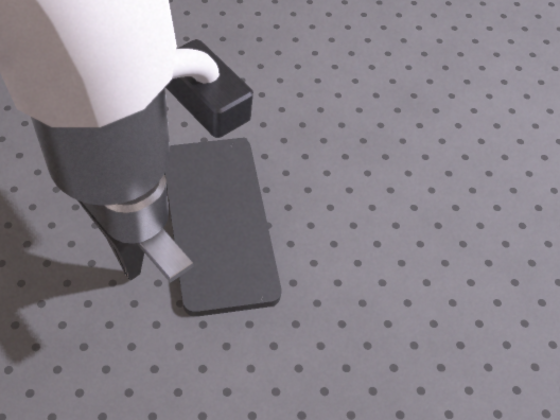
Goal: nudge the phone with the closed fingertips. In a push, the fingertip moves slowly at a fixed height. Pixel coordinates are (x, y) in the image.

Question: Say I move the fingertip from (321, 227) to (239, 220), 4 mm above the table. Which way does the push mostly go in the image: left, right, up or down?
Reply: left

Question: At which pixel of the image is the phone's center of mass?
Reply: (218, 221)

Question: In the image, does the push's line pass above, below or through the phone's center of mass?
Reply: Through it

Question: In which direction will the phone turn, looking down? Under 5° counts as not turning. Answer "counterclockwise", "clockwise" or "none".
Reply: none
